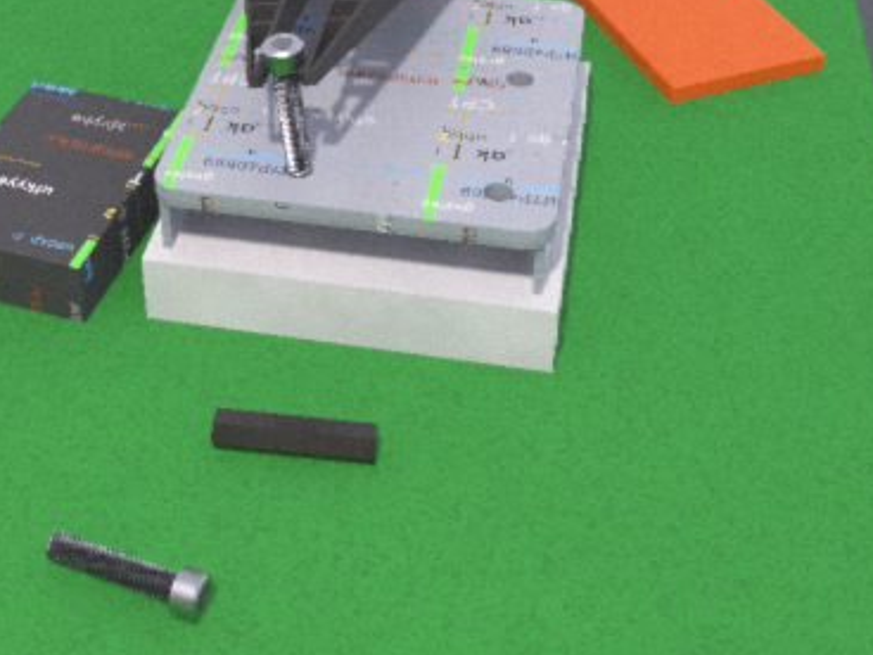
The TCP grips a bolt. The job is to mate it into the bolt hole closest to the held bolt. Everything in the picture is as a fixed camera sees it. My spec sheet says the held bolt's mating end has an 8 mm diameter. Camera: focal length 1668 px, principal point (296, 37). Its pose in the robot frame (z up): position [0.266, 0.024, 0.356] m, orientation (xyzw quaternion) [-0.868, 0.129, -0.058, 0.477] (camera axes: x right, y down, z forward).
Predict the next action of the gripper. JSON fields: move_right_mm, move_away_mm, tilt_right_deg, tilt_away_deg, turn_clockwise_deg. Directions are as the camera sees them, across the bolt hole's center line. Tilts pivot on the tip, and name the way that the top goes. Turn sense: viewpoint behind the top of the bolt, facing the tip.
{"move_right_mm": -0.1, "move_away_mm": -0.1, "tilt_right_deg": 5, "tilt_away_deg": -1, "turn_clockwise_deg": 0}

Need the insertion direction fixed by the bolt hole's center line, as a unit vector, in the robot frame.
[0.00, 0.00, -1.00]

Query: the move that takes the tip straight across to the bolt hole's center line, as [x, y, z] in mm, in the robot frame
[-0.1, 0.0, 0.0]
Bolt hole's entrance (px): (298, 169)
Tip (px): (299, 167)
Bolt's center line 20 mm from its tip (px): (291, 113)
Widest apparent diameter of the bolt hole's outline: 30 px
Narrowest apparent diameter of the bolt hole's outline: 18 px
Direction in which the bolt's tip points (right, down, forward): [0.11, 0.84, 0.52]

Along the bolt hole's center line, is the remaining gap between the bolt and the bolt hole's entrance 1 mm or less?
Yes
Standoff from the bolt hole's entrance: 0.5 mm
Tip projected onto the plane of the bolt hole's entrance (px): (299, 168)
